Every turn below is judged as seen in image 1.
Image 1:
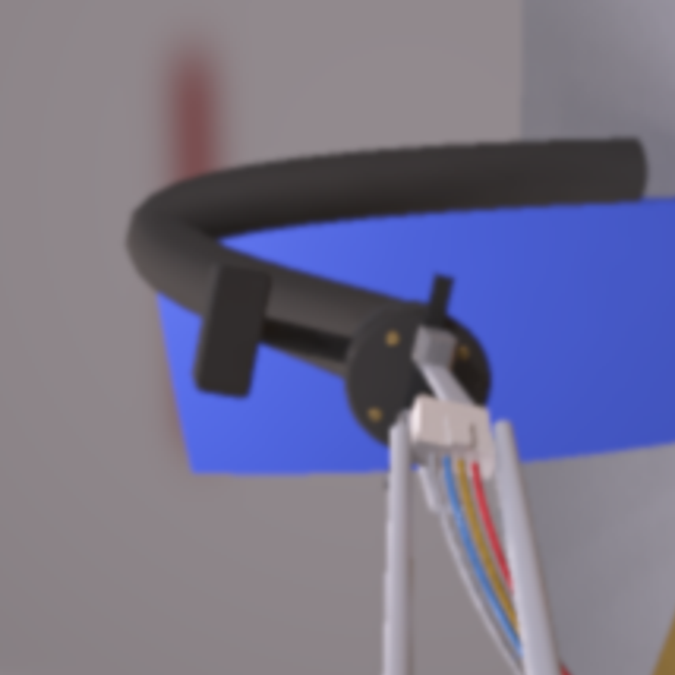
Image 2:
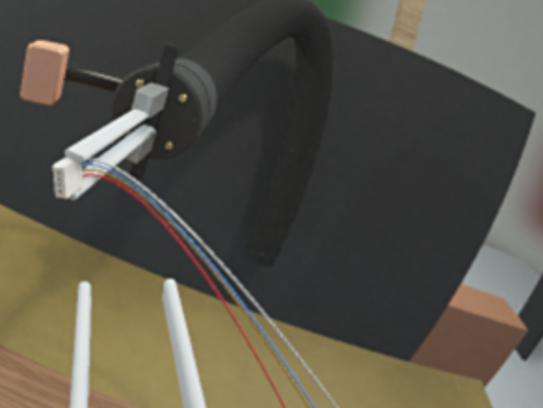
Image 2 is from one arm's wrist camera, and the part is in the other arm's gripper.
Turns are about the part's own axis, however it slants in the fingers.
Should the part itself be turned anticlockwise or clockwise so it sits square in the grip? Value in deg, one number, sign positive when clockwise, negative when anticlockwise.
-17
